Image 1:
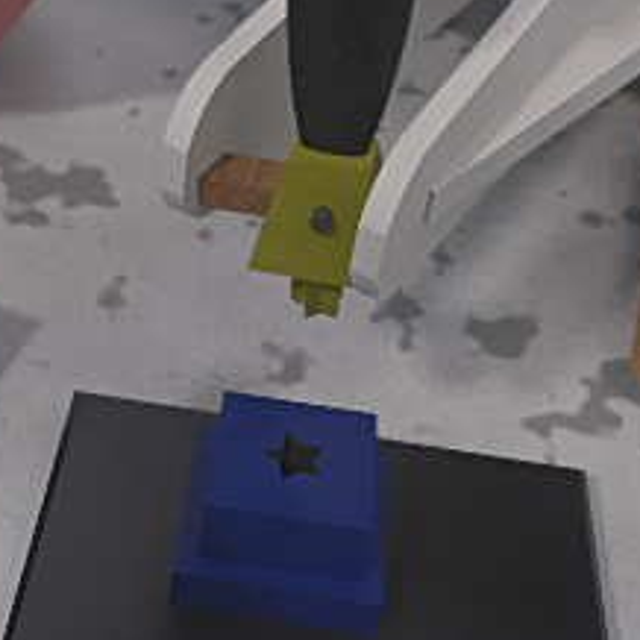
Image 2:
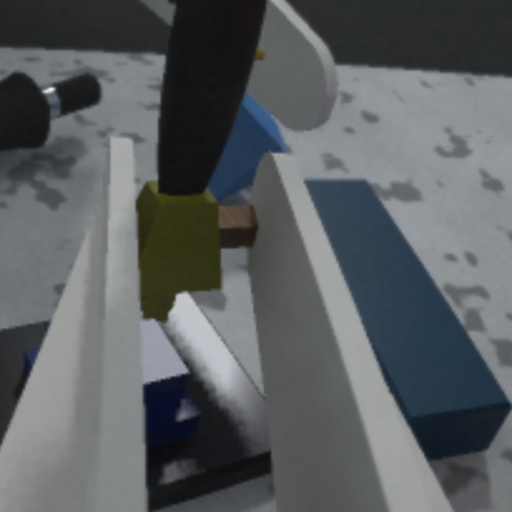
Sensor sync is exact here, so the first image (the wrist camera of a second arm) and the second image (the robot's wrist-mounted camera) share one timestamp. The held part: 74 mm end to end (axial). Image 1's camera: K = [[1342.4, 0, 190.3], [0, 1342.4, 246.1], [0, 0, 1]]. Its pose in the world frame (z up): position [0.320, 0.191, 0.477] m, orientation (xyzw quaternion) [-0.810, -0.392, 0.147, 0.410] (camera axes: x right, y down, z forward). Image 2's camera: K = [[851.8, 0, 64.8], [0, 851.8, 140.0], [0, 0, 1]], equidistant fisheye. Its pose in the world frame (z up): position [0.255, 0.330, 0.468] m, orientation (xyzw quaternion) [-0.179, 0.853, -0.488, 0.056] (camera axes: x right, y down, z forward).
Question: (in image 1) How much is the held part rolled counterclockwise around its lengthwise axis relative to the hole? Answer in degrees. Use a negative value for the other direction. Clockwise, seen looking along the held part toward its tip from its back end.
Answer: -6
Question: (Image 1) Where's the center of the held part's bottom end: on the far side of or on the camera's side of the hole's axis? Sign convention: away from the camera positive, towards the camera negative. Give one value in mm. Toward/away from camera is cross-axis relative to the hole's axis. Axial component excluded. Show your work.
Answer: Image 1: tip at [317, 303], hole at [295, 457]
Image 2: tip at [153, 311], hole at [116, 347]
Let g be the gap along the axis, d the offset away from image 1's camera, and s the offset to the right in image 1
s ≈ -0.6 mm
In image 1 it looks 12.9 mm out along the axis: 0.69 g + 0.73 d = 12.9
In image 2 it looks 4.6 mm out along the axis: 0.71 g - 0.63 d - 0.31 s = 4.6
Solving: g = 11.9 mm, d = 6.4 mm
Answer: 6.4
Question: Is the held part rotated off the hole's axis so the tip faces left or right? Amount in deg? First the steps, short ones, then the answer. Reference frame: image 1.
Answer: Tip at [317, 303]
20 mm back along its center line: [338, 104]
If it were straight, that would be at [355, 102]
The difference has a component of 16.6 px left
At about 13.46 px/mm, that's 16.6 / 13.46 = 1.2 mm
Its back end leans asin(1.2 / 20) = 3° that way, so its tip points right
Answer: 3 degrees right
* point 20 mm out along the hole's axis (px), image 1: [329, 278]
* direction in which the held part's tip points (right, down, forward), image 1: [-0.02, 0.77, 0.64]
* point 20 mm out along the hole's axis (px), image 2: [137, 220]
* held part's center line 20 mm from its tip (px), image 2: [189, 156]
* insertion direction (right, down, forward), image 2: [-0.08, 0.85, 0.52]
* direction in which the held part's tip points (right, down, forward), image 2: [-0.13, 0.87, 0.47]
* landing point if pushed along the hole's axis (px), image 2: [139, 383]
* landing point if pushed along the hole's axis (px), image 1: [298, 403]
